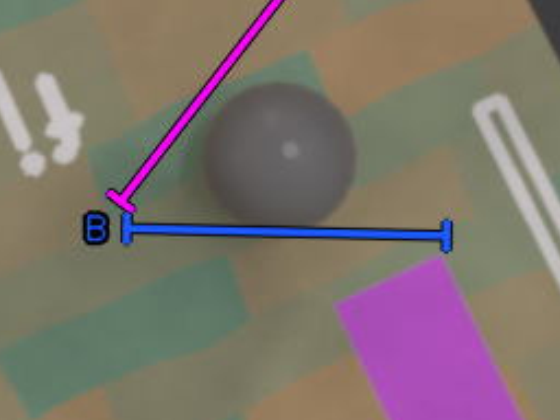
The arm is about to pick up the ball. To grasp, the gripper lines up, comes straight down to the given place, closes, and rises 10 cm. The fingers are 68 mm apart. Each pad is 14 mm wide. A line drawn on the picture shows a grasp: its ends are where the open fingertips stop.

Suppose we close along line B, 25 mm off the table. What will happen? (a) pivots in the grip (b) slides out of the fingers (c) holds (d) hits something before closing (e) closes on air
b
